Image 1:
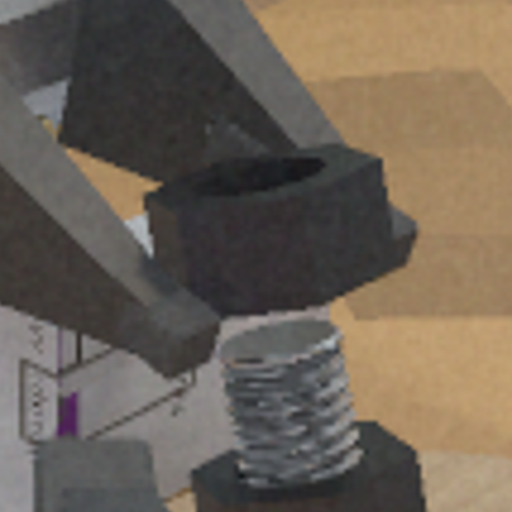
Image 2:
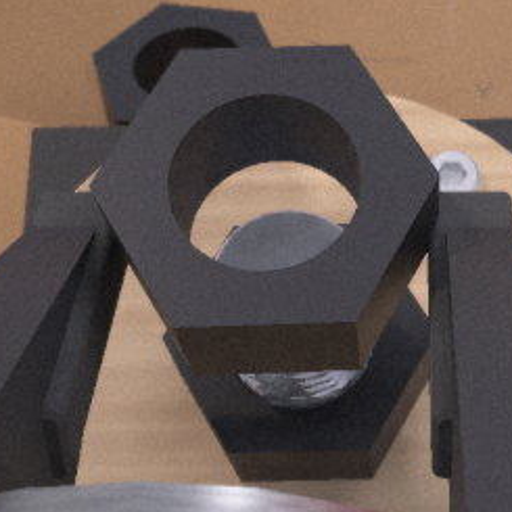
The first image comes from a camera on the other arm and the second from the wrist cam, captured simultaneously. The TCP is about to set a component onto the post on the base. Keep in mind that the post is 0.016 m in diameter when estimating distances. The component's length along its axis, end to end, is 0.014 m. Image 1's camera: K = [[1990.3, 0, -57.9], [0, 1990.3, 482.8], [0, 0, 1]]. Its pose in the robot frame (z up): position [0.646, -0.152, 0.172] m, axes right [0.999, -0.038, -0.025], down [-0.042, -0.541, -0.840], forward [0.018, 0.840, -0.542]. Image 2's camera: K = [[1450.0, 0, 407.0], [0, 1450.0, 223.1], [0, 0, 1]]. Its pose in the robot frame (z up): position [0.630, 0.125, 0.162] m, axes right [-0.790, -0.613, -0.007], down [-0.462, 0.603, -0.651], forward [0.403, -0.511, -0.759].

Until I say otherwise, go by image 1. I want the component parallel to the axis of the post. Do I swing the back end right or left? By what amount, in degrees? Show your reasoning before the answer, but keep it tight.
Leading end at (278, 284)
10 mm back along its center line: (263, 205)
If it were straight, that would be at (263, 205)
The difference has a component of 0.0 px right
At about 8.39 px/mm, that's 0.0 / 8.39 = 0.0 mm
Its back end leans asin(0.0 / 10) = 0° that way
Answer: 0°
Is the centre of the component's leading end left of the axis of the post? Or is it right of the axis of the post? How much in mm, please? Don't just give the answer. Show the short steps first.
Leading end at (278, 284), post at (277, 338)
Gap along the axis ≈ 7.0 mm
Pushed straight on, it lands at (287, 338)
Its miss has a component of 9.7 px right
Scale that way ≈ 8.19 px/mm
Offset = 9.7 / 8.19 = 1.2 mm
Answer: right, 1.2 mm
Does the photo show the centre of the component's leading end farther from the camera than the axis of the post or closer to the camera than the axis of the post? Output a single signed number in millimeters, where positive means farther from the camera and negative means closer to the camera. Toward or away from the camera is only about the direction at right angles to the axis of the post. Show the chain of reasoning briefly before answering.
Image 1: leading end at (278, 284), post at (277, 338)
Image 2: leading end at (277, 241), post at (287, 280)
Let g be the gap along the axis, d the offset away from image 1's camera, and s the offset to the right in image 1
s ≈ 1.2 mm
In image 1 it looks 6.5 mm out along the axis: 0.96 g + 0.29 d = 6.5
In image 2 it looks -0.1 mm across the axis (right is positive): -0.85 d - 0.53 s = -0.1
Solving: g = 7.0 mm, d = -0.6 mm
Answer: -0.6
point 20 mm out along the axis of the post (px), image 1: (249, 182)
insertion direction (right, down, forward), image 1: [0.23, 0.92, 0.32]
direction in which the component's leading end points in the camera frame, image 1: [0.23, 0.92, 0.32]
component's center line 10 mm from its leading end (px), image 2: (268, 197)
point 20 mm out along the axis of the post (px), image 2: (269, 196)
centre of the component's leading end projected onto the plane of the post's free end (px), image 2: (283, 268)
